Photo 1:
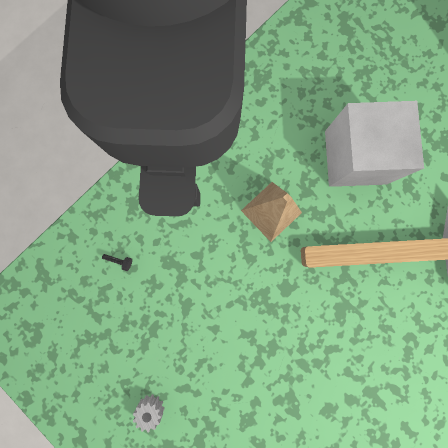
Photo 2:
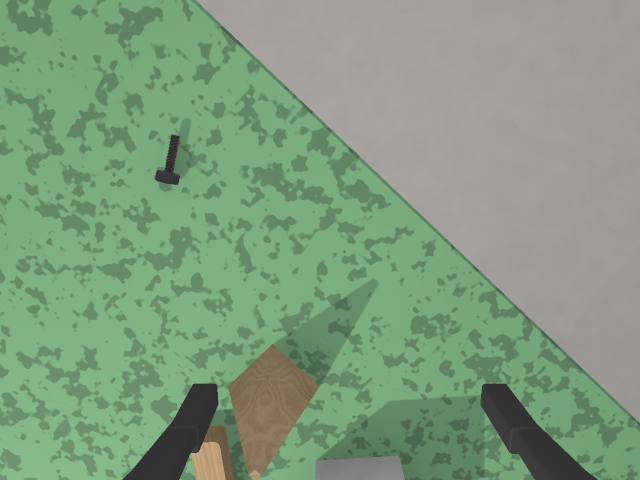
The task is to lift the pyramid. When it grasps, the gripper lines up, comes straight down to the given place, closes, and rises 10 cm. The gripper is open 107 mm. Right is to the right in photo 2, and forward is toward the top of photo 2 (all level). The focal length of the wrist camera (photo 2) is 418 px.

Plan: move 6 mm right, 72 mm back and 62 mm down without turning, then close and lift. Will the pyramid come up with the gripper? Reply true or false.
false

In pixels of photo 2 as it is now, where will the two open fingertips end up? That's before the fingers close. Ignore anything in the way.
(260, 443) and (442, 443)

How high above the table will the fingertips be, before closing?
62 mm
